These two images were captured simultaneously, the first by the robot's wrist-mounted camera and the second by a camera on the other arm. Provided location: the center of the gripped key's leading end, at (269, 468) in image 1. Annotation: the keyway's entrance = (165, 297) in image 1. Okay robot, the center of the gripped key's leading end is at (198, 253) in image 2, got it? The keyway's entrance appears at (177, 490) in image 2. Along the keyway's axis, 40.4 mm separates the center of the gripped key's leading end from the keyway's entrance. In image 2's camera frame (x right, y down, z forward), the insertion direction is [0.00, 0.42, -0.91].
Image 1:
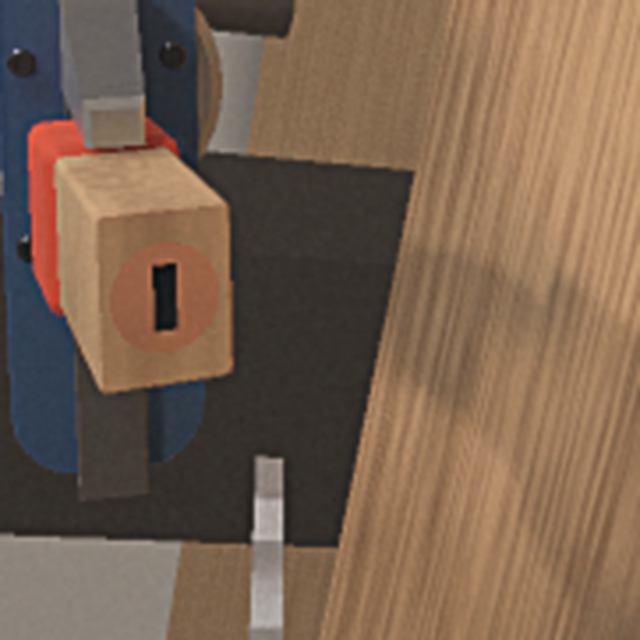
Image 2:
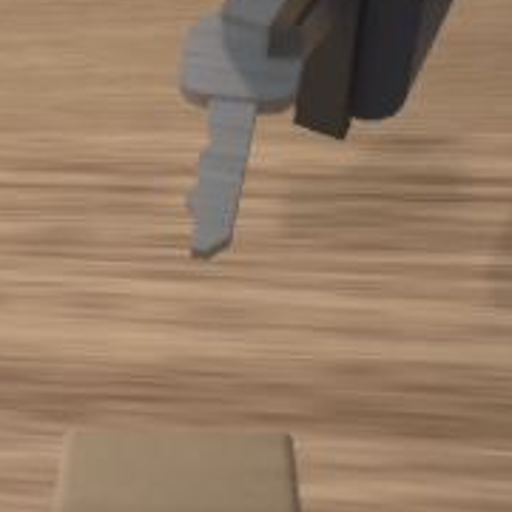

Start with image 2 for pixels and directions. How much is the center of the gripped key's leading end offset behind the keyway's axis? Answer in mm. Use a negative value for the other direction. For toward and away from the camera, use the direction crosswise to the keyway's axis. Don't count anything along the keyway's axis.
0.0

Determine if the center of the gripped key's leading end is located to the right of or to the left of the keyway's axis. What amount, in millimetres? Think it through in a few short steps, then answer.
Tip at (198, 253), keyway at (177, 490)
Gap along the axis ≈ 40.4 mm
Pushed straight in, it lands at (200, 490)
Its miss has a component of 22.8 px to the right
Scale that way ≈ 9.88 px/mm
Offset = 22.8 / 9.88 = 2.3 mm
=> Right, 2.3 mm

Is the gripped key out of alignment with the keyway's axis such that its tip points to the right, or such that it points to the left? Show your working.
Tip at (198, 253)
30 mm back along its center line: (233, 99)
If it were straight, that would be at (198, 146)
The difference has a component of 34.3 px to the right
At about 6.17 px/mm, that's 34.3 / 6.17 = 5.6 mm
Its rear end leans asin(5.6 / 30) = 11° that way, so its tip points to the left
=> Left

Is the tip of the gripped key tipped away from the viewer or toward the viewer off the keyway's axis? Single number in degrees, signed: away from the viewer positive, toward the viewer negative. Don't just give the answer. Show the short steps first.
Tip at (198, 253)
30 mm back along its center line: (233, 99)
If it were straight, that would be at (198, 146)
The difference has a component of 53.5 px toward the viewer
At about 5.44 px/mm, that's 53.5 / 5.44 = 9.8 mm
Its rear end leans asin(9.8 / 30) = 19° that way, so its tip points away from the viewer
=> 19
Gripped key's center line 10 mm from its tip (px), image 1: (268, 547)
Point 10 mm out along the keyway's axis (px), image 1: (185, 326)
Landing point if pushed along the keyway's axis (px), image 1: (165, 315)
